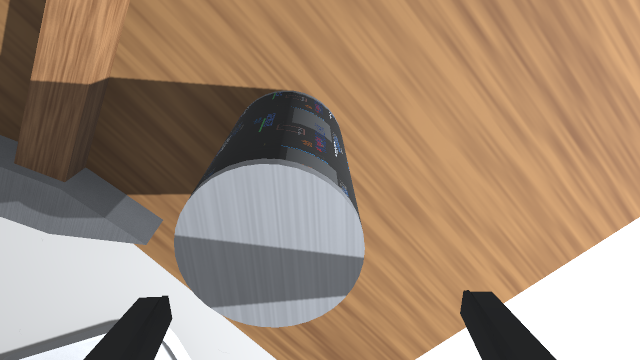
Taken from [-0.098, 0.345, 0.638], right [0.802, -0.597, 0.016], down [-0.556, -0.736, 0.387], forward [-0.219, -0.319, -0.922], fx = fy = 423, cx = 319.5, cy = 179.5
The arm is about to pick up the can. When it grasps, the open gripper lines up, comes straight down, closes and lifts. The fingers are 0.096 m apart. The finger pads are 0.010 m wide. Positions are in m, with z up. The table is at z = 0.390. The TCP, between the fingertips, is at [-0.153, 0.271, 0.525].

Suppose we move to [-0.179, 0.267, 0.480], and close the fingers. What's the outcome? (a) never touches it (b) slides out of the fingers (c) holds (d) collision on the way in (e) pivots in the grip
b

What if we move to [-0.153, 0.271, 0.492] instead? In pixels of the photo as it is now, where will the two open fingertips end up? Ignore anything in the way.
[194, 253] and [433, 249]

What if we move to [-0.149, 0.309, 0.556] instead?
[19, 282] and [435, 275]
